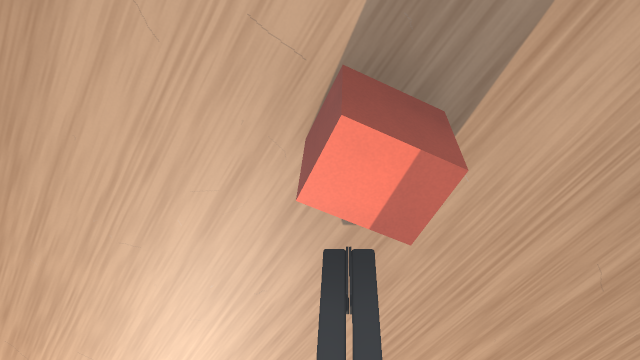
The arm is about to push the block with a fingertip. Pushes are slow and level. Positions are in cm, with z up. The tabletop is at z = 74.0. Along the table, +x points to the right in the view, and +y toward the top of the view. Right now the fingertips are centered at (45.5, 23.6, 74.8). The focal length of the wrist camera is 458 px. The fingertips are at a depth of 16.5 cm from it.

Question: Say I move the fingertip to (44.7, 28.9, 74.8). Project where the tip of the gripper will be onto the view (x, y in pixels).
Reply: (328, 124)

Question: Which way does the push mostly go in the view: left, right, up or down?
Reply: up

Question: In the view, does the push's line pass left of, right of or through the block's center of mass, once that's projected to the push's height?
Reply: Left of it

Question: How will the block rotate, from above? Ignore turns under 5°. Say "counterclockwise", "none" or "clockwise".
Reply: clockwise
